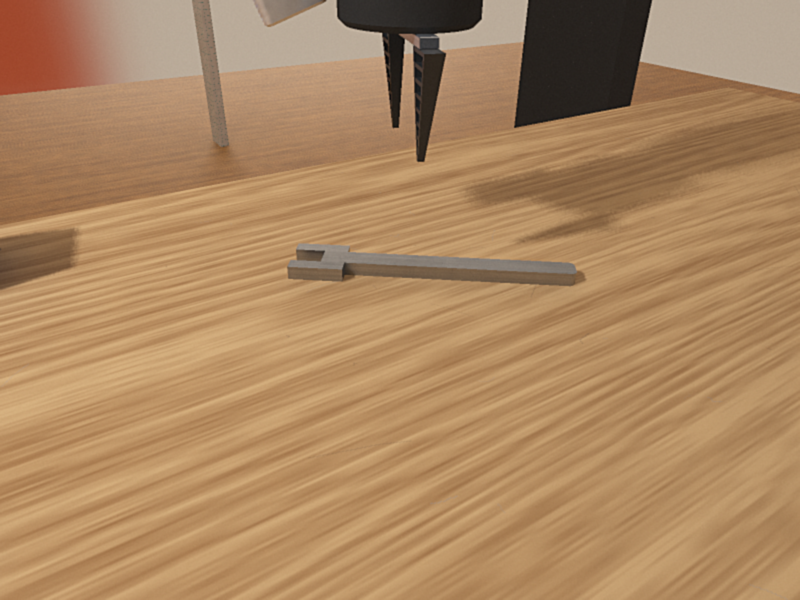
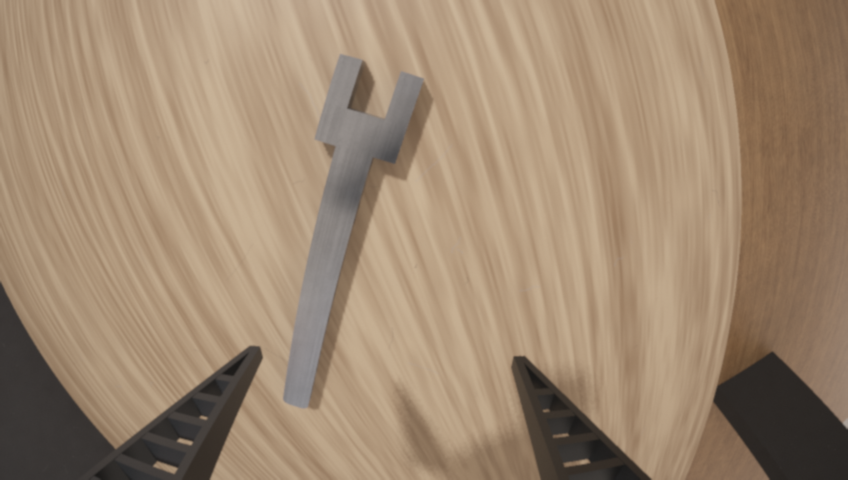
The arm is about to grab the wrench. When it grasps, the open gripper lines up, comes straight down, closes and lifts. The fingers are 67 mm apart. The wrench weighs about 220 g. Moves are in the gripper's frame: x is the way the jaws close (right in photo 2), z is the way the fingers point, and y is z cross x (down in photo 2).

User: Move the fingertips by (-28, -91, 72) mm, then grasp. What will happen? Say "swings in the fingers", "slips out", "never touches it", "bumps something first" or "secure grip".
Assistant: never touches it

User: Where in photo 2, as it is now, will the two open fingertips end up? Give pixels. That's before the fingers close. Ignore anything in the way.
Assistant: (252, 40) and (416, 31)

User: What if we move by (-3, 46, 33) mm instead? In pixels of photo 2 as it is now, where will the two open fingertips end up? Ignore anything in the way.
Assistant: (305, 388) and (469, 395)

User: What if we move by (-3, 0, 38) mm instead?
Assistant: (292, 285) and (481, 291)
